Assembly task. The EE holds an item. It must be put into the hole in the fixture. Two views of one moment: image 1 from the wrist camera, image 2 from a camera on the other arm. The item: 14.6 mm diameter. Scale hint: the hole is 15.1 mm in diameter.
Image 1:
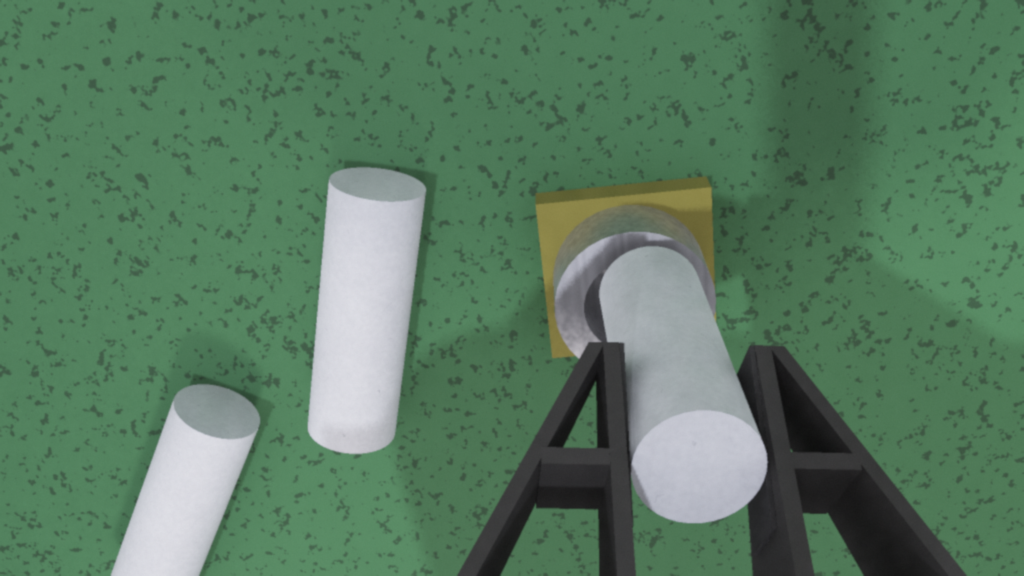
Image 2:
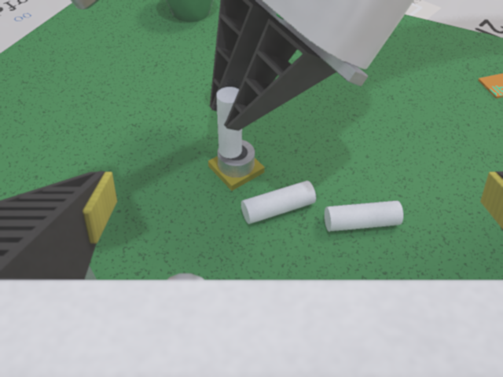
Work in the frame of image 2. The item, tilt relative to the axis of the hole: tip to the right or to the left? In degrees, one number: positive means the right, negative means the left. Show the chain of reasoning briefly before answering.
Tip at [230, 150]
30 mm back along its center line: [229, 113]
If it were straight, that would be at [229, 114]
The difference has a component of 0.2 px to the right
At about 1.69 px/mm, that's 0.2 / 1.69 = 0.1 mm
Its back end leans asin(0.1 / 30) = 0° that way
=> 0

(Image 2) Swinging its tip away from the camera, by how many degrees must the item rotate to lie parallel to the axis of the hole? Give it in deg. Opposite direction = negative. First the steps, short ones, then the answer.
Tip at [230, 150]
30 mm back along its center line: [229, 113]
If it were straight, that would be at [229, 114]
The difference has a component of 0.9 px further from the camera
At about 1.13 px/mm, that's 0.9 / 1.13 = 0.8 mm
Its back end leans asin(0.8 / 30) = 2° that way, so its tip points nearer to the camera
=> 2

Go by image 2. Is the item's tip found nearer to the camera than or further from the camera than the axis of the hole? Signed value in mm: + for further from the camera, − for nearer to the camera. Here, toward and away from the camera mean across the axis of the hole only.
0.0

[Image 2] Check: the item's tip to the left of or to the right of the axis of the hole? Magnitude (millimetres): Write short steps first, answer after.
Tip at [230, 150], hole at [236, 152]
Gap along the axis ≈ 2.0 mm
Pushed straight in, it lands at [230, 152]
Its miss has a component of 5.8 px to the left
Scale that way ≈ 1.55 px/mm
Offset = 5.8 / 1.55 = 3.7 mm
=> left, 3.7 mm
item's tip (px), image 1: [649, 292]
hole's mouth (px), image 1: [635, 306]
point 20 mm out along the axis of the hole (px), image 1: [648, 372]
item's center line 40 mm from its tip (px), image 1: [693, 448]
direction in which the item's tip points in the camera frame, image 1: [0.00, -0.43, 0.90]
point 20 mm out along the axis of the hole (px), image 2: [236, 129]
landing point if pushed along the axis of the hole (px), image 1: [648, 286]
